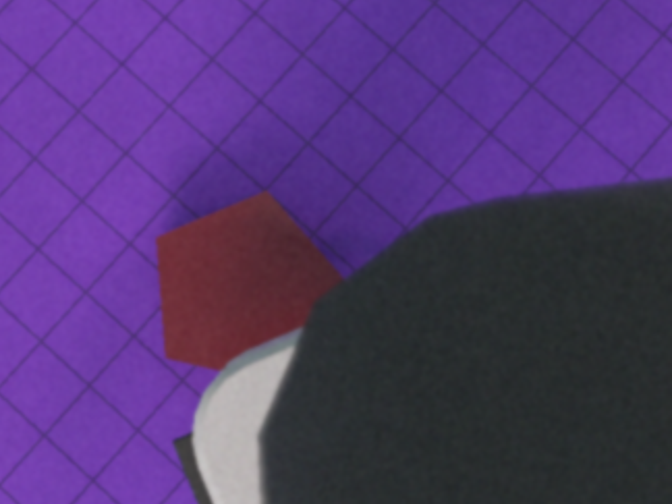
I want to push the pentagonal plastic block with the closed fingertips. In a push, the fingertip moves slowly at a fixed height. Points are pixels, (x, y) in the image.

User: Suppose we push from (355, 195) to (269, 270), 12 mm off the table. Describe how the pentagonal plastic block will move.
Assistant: It slides along with almost no turn.
